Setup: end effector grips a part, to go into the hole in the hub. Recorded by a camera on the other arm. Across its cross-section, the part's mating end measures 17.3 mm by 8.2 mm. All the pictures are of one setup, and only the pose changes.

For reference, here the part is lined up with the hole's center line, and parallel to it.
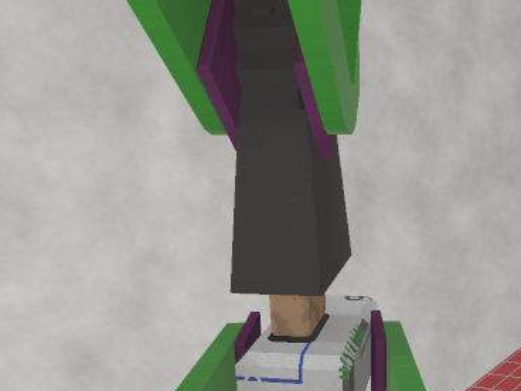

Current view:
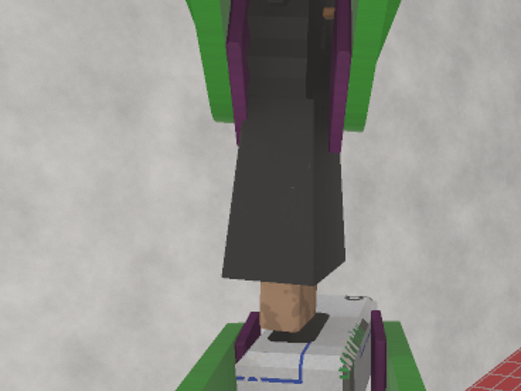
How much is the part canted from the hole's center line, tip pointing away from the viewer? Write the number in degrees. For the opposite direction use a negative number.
-5
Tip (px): (289, 320)

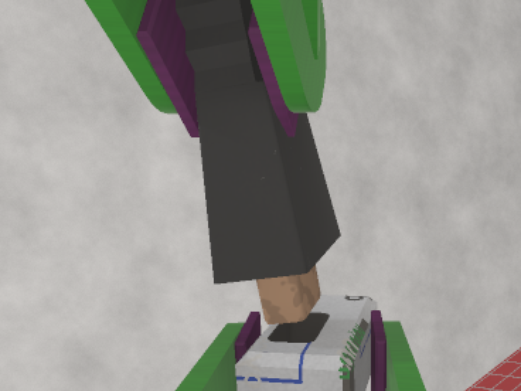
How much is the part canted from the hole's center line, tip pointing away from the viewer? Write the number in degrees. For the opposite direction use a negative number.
-2
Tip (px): (294, 309)

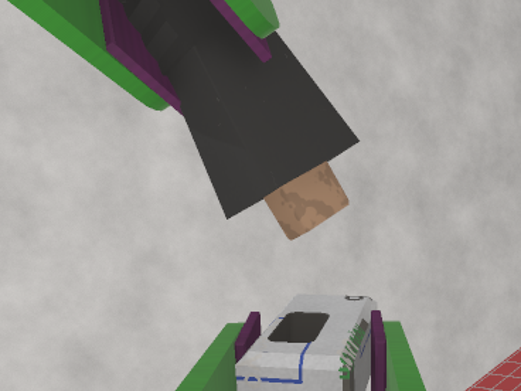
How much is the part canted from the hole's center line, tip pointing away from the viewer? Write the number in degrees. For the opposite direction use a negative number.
-7
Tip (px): (320, 222)

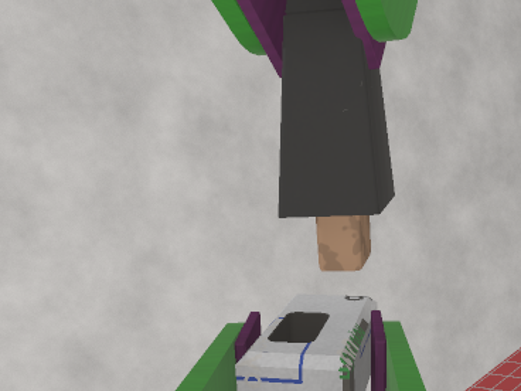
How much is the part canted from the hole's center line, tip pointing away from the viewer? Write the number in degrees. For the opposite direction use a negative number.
-3
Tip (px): (346, 262)

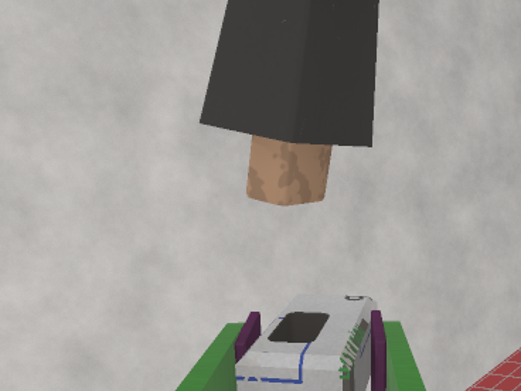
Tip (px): (286, 198)

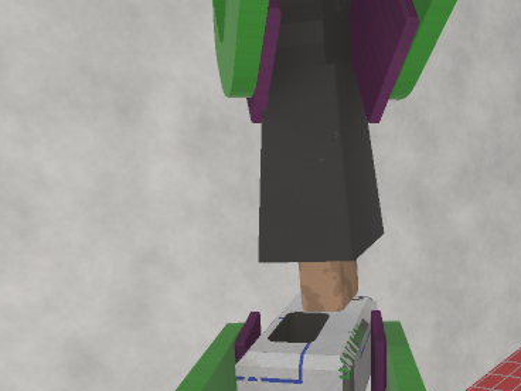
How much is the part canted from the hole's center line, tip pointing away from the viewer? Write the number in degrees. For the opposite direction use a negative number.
-4
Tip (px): (332, 301)

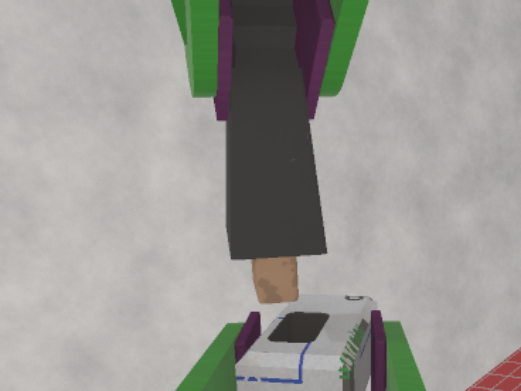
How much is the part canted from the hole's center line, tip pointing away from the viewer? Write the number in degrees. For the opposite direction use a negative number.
0
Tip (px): (275, 291)
